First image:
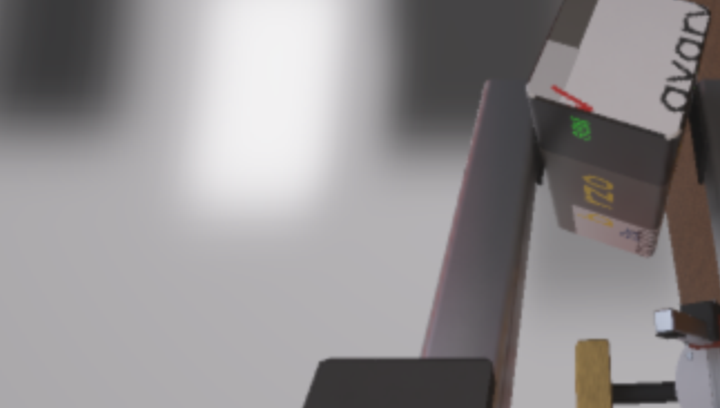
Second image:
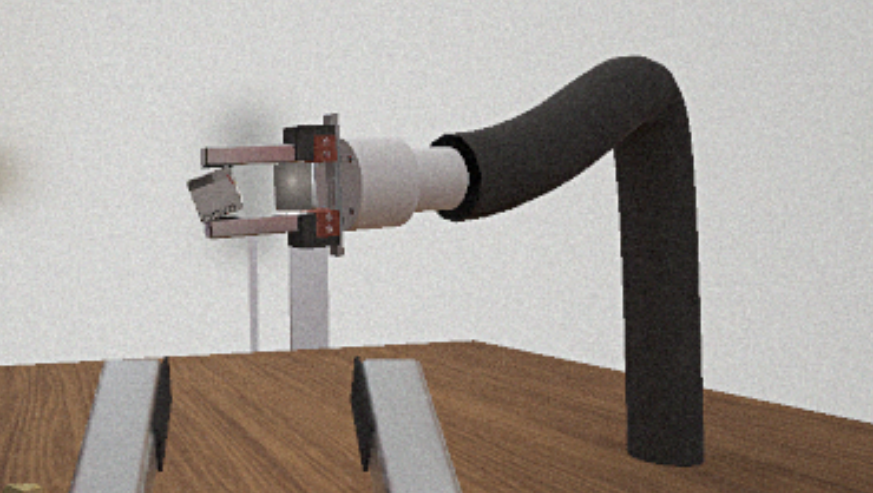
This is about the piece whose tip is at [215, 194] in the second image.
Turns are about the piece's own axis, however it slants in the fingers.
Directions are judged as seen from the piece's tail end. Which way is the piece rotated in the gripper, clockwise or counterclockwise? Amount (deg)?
18.0 deg clockwise
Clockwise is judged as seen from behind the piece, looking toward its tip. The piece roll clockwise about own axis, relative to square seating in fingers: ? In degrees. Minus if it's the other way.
18.0
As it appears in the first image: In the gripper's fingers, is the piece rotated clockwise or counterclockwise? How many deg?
18.0 deg clockwise
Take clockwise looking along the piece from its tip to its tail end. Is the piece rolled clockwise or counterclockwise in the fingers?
counterclockwise
